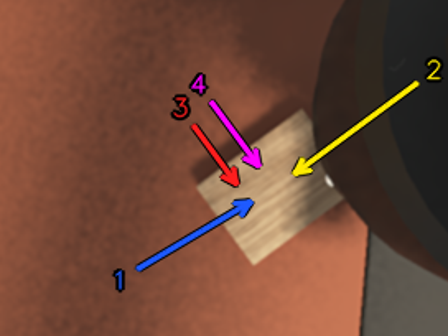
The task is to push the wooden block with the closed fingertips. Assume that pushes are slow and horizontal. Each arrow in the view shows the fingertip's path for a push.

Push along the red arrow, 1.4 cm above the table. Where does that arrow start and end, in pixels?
From [194, 126] to [236, 183]

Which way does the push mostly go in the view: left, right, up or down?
down

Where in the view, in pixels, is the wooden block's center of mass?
[276, 186]

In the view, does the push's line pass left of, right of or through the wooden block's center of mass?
Left of it

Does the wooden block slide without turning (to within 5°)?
No.
